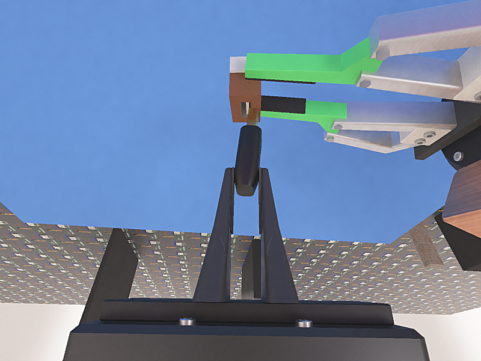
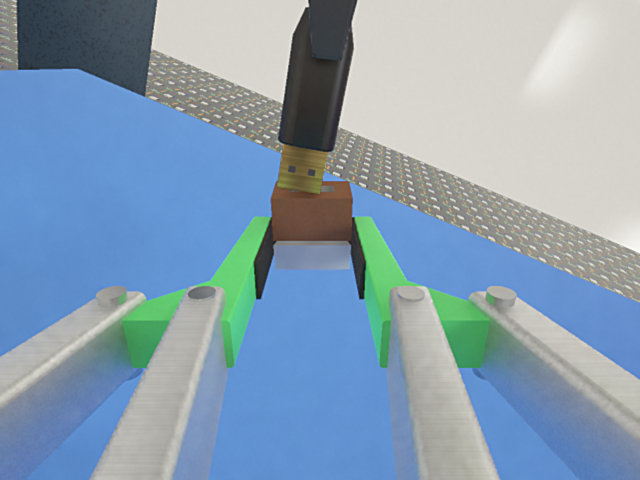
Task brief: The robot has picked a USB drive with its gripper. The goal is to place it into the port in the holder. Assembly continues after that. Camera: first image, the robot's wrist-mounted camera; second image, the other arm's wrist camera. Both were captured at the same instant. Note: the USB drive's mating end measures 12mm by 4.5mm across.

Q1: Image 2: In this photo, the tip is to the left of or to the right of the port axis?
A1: left
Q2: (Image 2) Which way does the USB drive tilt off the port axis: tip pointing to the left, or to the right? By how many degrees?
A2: left, 11 deg
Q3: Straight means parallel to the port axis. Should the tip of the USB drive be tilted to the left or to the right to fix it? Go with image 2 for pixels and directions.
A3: The tip should be tilted to the right.
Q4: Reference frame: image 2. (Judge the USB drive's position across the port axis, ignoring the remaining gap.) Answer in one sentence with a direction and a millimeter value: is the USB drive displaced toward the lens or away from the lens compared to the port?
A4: It is displaced 4 mm toward the lens.
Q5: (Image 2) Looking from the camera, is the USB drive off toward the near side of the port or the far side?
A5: Near side
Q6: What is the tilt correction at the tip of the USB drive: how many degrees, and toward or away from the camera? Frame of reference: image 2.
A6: 5° away from the camera
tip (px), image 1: (253, 116)
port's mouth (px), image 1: (245, 110)
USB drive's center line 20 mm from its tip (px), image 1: (249, 148)
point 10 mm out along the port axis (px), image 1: (245, 127)
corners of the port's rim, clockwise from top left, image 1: (240, 102), (250, 102), (250, 117), (241, 117)
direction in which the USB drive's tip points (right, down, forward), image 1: [0.11, -0.88, 0.47]
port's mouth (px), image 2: (312, 189)
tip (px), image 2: (298, 189)
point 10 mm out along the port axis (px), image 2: (311, 154)
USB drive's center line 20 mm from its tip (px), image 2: (311, 114)
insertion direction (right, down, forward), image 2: [0.00, 0.89, 0.47]
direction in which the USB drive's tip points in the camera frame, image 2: [-0.18, 0.91, 0.37]
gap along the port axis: 1 mm
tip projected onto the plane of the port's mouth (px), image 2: (298, 193)
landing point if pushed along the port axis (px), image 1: (253, 114)
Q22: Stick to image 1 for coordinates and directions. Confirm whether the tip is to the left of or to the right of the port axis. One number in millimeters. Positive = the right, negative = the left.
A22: 4
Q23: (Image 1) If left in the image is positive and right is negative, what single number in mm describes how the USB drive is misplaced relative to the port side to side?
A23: -4 mm
